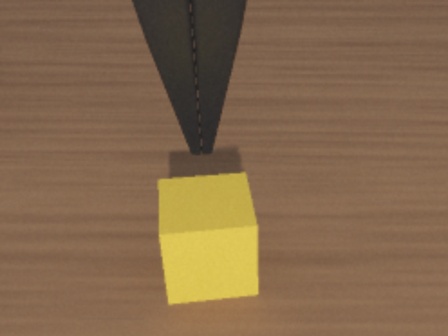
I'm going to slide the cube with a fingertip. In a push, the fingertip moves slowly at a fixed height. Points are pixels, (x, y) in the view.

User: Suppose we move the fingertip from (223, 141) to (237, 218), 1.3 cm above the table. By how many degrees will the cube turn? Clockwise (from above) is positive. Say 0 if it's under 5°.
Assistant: 21
